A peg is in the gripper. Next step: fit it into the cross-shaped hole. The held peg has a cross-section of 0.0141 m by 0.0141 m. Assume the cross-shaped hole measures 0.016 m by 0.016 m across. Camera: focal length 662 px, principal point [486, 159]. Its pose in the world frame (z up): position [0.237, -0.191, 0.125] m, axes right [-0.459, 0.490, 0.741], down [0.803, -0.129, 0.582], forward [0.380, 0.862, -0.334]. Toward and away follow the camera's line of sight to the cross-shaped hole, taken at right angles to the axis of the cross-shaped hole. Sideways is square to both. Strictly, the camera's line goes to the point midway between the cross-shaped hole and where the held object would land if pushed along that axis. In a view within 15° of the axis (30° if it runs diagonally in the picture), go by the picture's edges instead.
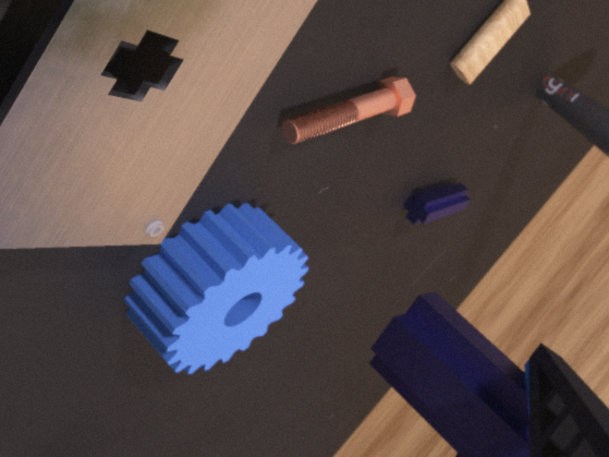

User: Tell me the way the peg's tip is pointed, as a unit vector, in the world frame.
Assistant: [0.00, 0.00, -1.00]

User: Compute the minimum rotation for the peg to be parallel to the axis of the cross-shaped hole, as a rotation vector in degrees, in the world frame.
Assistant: [0, 0, 0]

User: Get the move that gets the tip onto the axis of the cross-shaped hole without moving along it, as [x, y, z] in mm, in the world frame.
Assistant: [0.8, 4.0, 0.0]

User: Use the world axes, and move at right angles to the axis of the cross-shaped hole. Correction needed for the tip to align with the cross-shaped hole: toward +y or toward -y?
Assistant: +y

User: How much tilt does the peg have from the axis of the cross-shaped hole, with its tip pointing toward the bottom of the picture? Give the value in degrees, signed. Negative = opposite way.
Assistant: 0

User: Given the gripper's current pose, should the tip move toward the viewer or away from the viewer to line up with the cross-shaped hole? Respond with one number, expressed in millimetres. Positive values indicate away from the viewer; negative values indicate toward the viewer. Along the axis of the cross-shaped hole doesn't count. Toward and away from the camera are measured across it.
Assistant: 3.6

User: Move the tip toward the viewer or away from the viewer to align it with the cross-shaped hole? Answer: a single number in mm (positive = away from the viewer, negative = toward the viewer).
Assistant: 3.6

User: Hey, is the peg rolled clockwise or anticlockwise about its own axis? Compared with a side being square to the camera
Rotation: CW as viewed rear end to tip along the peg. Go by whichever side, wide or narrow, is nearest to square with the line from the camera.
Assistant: anticlockwise
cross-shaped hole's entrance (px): [144, 67]
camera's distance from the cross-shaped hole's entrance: 15.7 cm
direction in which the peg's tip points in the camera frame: [-0.74, -0.58, 0.33]
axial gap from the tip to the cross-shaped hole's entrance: 80.2 mm
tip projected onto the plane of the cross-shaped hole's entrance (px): [127, 63]
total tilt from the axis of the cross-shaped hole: 0 deg
